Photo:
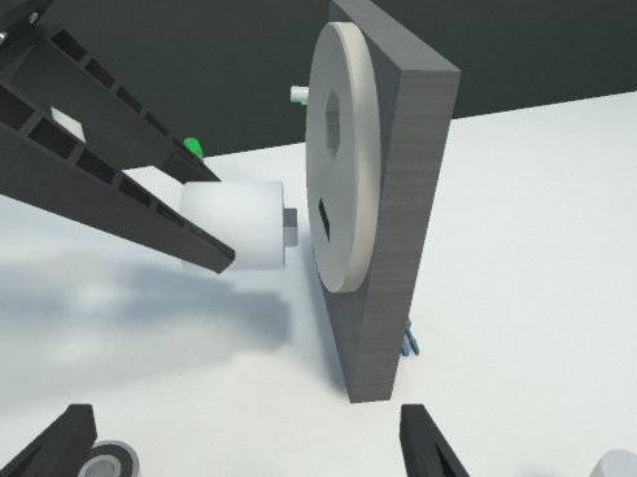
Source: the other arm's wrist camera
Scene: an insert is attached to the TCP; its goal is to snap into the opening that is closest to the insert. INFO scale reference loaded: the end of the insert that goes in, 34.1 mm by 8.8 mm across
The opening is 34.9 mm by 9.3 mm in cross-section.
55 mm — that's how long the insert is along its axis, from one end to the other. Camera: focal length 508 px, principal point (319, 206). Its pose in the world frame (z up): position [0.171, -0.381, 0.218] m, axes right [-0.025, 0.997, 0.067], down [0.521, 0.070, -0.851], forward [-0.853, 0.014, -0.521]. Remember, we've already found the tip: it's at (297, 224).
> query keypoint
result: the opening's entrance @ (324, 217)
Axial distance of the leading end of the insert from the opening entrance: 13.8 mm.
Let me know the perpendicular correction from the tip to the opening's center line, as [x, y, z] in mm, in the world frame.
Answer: [-0.2, 0.0, 3.8]
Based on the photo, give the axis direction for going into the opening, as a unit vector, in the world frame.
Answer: [-0.18, 0.98, 0.00]
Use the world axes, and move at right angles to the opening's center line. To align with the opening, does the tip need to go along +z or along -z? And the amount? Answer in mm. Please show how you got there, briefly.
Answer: Move down in the image ≈ -3.3 mm, along [0.54, 0.10, -0.83]
Move farther from the camera ≈ -1.9 mm, along [-0.82, -0.15, -0.55]
z: -3.3 × -0.83 + -1.9 × -0.55 = 3.8 mm
=> +z, 3.8 mm
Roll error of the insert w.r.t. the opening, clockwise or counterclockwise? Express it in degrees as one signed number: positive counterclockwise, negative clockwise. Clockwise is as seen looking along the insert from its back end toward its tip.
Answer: 12
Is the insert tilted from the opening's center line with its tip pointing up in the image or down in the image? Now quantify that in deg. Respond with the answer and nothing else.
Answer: down, 1°
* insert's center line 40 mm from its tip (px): (218, 226)
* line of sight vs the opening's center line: 80°
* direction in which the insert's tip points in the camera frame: [1.00, -0.02, 0.05]
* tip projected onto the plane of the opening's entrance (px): (323, 223)
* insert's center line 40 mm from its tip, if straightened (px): (217, 227)
